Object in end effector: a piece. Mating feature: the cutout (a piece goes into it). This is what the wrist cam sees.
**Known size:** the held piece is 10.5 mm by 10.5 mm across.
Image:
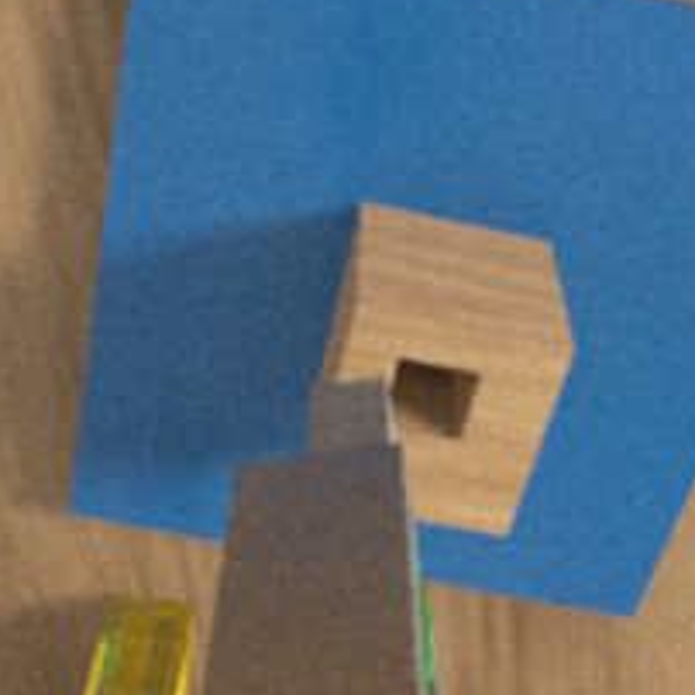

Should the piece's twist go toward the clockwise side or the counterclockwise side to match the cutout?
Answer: clockwise
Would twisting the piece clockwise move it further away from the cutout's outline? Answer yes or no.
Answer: No
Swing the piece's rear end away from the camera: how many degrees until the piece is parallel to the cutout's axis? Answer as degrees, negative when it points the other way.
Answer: +5
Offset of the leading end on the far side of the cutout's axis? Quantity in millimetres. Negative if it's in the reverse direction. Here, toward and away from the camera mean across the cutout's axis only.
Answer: -2.6
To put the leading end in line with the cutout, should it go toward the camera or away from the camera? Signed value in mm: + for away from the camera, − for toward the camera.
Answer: +2.6
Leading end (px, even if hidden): (353, 412)
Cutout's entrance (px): (428, 401)
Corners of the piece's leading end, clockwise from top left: (315, 388), (381, 378), (391, 436), (326, 445)
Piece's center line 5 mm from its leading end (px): (353, 430)
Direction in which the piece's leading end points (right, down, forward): [0.00, -0.48, 0.87]
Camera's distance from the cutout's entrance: 18.6 cm
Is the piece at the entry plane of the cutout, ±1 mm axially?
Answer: No
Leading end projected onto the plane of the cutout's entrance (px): (354, 386)
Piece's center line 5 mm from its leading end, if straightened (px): (352, 432)
